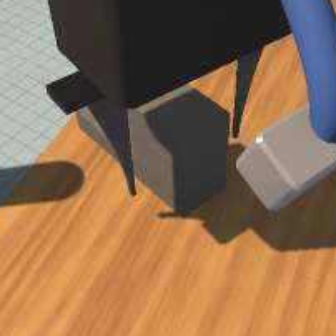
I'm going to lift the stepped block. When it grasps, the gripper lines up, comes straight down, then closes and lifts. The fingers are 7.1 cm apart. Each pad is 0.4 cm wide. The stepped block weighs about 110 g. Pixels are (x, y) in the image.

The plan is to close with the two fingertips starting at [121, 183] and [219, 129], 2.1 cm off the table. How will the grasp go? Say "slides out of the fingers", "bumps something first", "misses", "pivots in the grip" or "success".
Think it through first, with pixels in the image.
Way in: clear.
The fingers overlap it by 3.9 cm from their tips.
Width at the pads: 3.3 cm
Once gripped, the pads press on it about 5° from head-on.
Weight: about 110 g
Center of mass: [164, 143], 0.8 cm horizontally from the middle of where it's gripped
The pads can hold that.
Answer: success
